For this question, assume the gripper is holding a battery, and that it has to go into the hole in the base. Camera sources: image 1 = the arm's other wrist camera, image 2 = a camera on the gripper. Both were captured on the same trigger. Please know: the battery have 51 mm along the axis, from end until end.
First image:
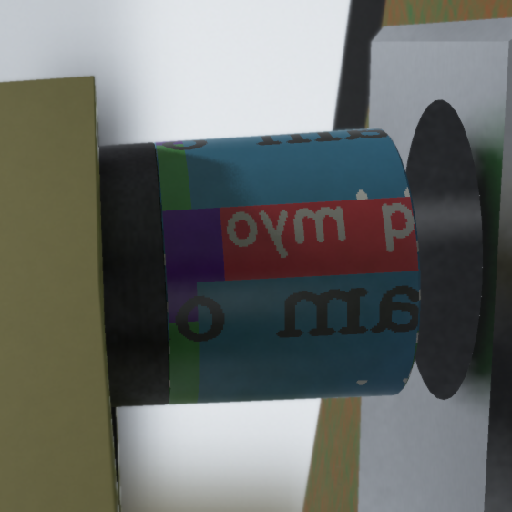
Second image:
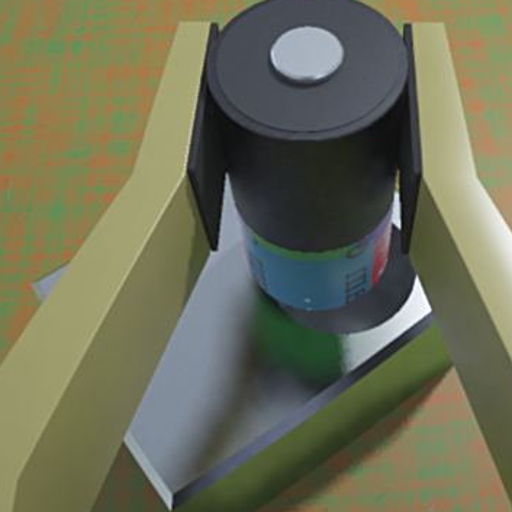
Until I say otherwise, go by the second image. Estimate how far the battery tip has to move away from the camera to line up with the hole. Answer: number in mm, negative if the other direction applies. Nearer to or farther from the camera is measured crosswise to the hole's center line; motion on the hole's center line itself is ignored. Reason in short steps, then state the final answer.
The second image: tip at [317, 245], hole at [342, 266]
The first image: tip at [385, 261], hole at [435, 249]
Let g be the gap along the axis, d the offset away from the second image's camera, and s the offset to the right in the second image
s ≈ -4.5 mm
In the second image it looks 3.7 mm out along the axis: 0.49 g + 0.87 d + 0.03 s = 3.7
In the first image it looks 4.6 mm out along the axis: 0.97 g + 0.16 d - 0.19 s = 4.6
Solving: g = 3.5 mm, d = 2.5 mm
Answer: -2.5

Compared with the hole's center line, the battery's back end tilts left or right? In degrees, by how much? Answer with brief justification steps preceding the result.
Tip at [317, 245]
50 mm back along its center line: [307, 57]
If it were straight, that would be at [310, 44]
The difference has a component of 3.2 px left
At about 7.77 px/mm, that's 3.2 / 7.77 = 0.4 mm
Its back end leans asin(0.4 / 50) = 0° that way
Answer: 0°

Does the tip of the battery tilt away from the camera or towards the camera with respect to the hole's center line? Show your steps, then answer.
If it were straight, the battery would be seen about 31° from end-on
It's seen about 28° from end-on
Its back end leans 31 - 28 = 3° towards the camera, so its tip points away from the camera
Answer: Away
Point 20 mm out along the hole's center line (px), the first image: [217, 252]
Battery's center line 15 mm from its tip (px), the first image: [230, 269]
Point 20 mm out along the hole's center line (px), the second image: [343, 206]
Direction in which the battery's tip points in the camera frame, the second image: [0.00, 0.64, 0.77]
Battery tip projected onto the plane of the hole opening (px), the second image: [317, 255]
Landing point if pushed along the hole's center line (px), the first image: [421, 260]

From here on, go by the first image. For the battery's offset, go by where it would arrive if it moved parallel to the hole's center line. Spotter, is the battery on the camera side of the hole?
No

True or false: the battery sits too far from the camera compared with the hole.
True
